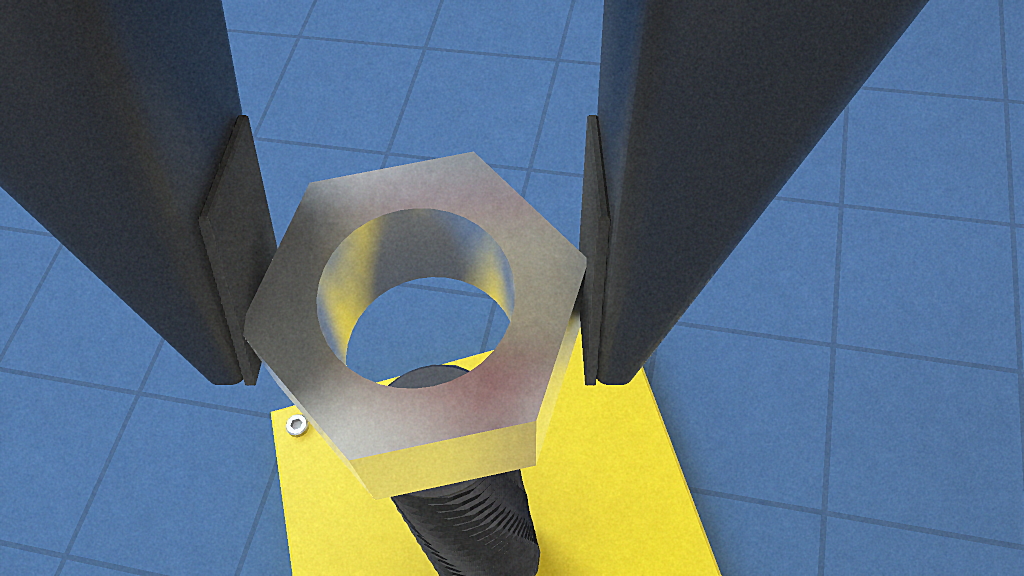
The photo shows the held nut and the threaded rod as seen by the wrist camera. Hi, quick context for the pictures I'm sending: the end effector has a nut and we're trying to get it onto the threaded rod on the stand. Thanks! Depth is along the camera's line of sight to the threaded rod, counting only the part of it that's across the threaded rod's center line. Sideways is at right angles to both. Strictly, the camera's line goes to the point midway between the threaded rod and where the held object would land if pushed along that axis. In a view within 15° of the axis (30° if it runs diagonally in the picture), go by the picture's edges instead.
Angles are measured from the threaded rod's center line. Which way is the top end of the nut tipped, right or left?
It's tipped right.
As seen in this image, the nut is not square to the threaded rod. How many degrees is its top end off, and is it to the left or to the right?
1.8 degrees, to the right
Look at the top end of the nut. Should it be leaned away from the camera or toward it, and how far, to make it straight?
Away from the camera, 6.8 degrees
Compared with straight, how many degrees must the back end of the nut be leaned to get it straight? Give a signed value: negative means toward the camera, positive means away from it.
+6.8°
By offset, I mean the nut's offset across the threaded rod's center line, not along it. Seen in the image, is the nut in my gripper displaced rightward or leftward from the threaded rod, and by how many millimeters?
Rightward, 3.1 mm
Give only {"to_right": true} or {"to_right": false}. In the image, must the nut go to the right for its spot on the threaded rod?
{"to_right": false}
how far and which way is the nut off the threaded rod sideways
3.1 mm right
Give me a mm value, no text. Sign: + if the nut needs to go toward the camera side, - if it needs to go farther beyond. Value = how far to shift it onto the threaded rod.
0.9
